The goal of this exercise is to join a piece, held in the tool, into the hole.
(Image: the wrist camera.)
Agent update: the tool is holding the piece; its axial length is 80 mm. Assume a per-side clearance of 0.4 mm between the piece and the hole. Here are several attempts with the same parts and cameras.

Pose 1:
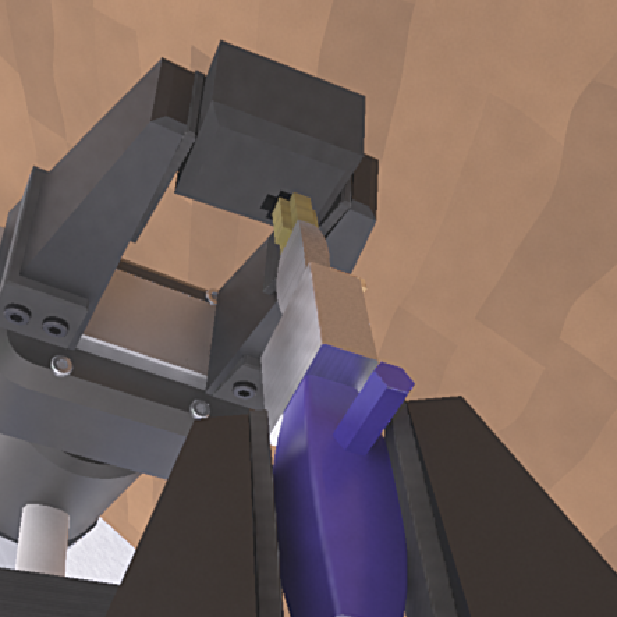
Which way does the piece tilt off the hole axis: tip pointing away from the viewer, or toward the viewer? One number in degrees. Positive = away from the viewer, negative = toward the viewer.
19
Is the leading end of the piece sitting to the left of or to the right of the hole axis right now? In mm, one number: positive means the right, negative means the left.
2
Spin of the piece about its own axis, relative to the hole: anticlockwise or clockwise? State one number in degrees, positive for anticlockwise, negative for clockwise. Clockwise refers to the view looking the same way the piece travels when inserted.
-1
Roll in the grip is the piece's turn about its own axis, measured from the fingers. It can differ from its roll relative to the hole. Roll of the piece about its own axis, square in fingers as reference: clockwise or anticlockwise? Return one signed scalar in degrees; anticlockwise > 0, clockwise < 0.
-27
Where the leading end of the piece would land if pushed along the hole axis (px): (297,163)
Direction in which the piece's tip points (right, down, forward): [-0.01, -0.73, 0.68]

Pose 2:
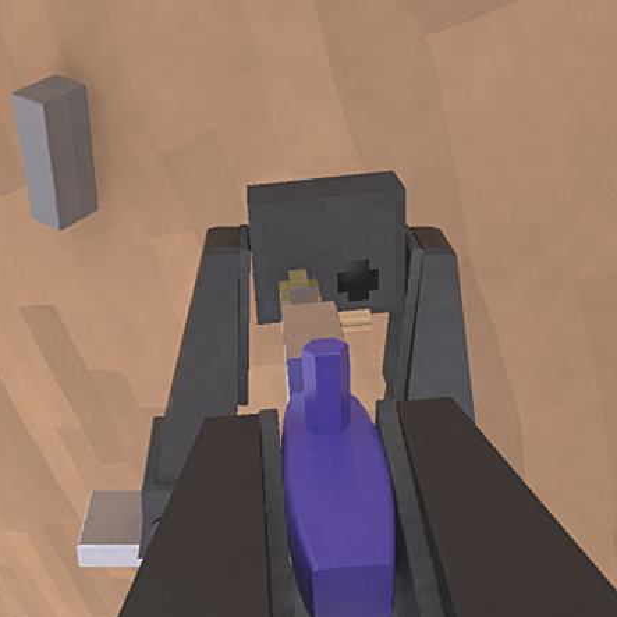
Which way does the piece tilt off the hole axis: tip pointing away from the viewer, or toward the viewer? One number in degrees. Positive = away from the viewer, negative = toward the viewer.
0
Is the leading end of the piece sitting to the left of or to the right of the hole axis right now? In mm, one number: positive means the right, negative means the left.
-10
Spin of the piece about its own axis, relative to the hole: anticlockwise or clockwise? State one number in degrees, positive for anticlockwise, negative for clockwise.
0
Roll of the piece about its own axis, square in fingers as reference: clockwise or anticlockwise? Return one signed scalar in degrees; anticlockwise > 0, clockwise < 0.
0
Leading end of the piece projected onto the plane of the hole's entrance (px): (296,279)
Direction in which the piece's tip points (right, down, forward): [0.01, -0.55, 0.83]

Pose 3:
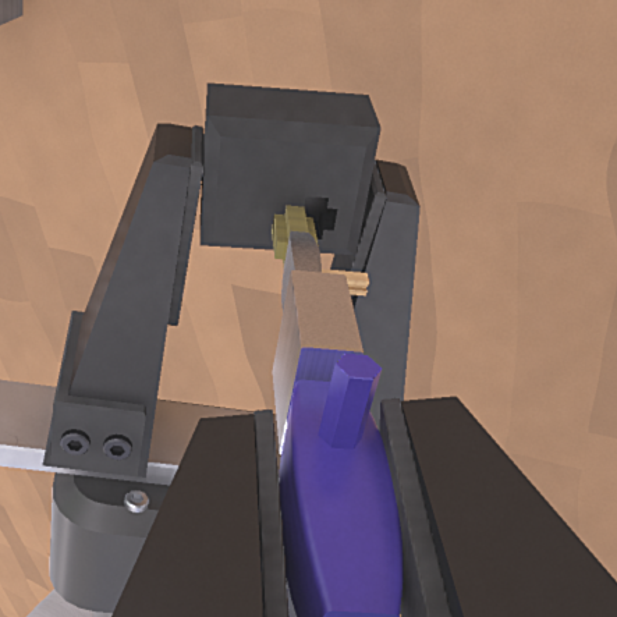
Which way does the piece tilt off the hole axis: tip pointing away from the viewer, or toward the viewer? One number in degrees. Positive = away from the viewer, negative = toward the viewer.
0
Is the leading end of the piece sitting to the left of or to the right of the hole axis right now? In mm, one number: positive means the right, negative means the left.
-4
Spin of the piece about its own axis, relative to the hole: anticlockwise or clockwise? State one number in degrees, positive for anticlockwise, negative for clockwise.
-2
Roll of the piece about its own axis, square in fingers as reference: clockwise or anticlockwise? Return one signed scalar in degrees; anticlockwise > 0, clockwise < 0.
-12
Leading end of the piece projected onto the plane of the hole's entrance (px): (291,221)
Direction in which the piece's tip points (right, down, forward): [-0.02, -0.70, 0.71]

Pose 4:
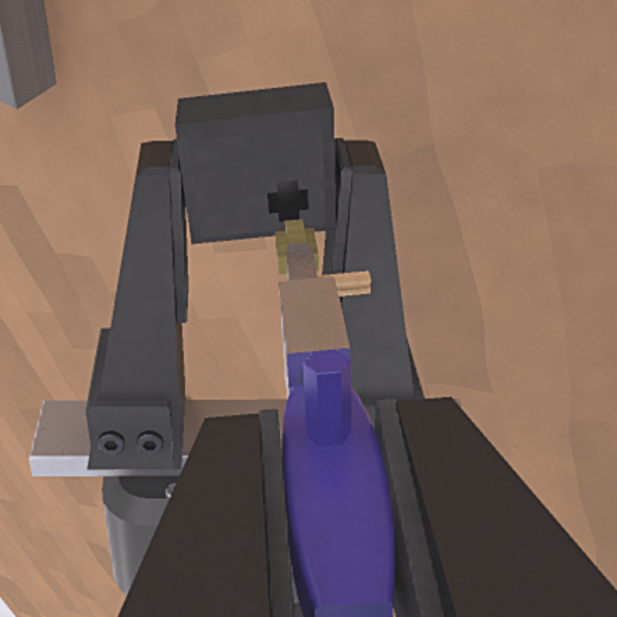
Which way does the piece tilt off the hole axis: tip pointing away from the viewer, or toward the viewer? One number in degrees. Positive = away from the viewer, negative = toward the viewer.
0
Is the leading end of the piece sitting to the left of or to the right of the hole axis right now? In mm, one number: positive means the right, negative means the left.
0
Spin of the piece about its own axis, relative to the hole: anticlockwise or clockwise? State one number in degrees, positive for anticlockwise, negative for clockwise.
0
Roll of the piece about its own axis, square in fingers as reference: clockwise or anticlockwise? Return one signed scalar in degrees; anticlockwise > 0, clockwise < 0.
0
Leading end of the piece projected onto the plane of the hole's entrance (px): (289,203)
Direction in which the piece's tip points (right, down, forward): [-0.01, -0.67, 0.74]

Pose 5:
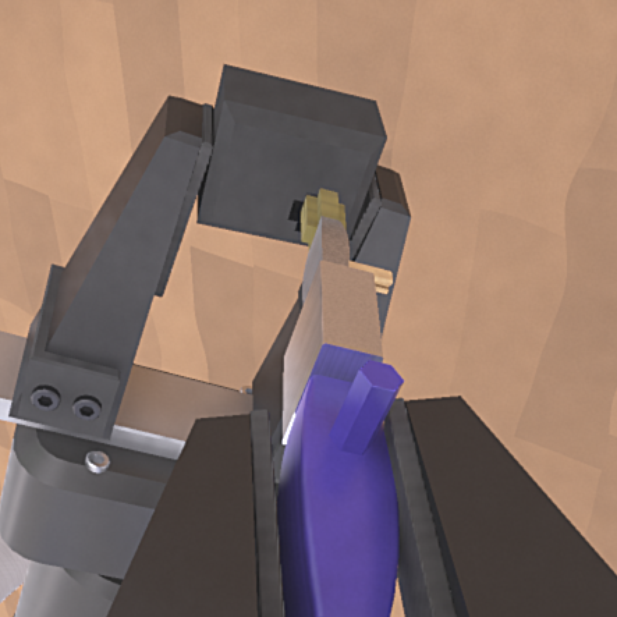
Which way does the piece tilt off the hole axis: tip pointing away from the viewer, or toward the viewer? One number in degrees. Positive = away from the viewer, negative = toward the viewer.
1
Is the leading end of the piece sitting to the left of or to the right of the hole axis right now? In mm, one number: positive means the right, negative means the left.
2
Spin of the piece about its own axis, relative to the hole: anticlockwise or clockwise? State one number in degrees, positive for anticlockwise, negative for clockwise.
-1
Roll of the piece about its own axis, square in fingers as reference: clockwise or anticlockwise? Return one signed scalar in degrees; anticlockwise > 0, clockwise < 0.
-20
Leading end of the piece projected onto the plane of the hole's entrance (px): (319,190)
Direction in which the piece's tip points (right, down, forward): [0.06, -0.74, 0.67]

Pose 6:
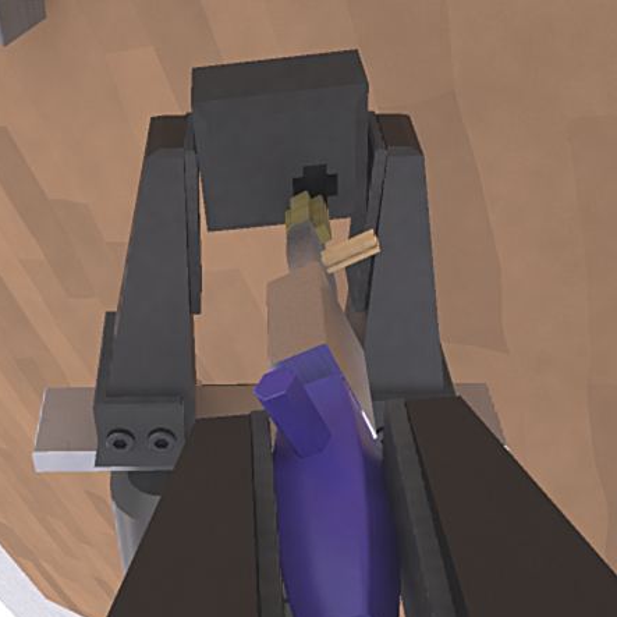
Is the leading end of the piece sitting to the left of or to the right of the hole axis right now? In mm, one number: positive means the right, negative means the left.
-2
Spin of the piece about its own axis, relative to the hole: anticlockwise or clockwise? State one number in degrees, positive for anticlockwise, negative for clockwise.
22
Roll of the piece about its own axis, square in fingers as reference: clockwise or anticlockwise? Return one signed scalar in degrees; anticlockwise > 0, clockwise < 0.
22
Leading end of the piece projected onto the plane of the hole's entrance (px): (305,203)
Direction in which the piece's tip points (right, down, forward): [0.02, -0.73, 0.68]

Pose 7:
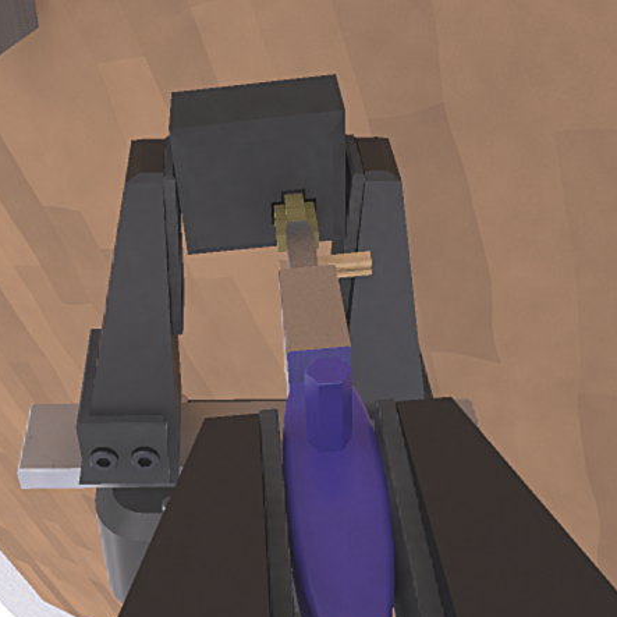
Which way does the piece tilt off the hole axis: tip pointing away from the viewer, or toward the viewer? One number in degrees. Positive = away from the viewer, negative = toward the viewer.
0
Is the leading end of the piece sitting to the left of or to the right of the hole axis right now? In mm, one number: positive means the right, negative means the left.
0
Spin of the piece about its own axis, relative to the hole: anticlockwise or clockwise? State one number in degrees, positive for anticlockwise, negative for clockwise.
0
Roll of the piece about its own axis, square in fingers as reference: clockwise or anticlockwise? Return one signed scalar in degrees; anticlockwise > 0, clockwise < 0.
0
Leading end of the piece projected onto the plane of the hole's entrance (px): (293,211)
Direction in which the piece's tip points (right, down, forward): [-0.01, -0.73, 0.68]
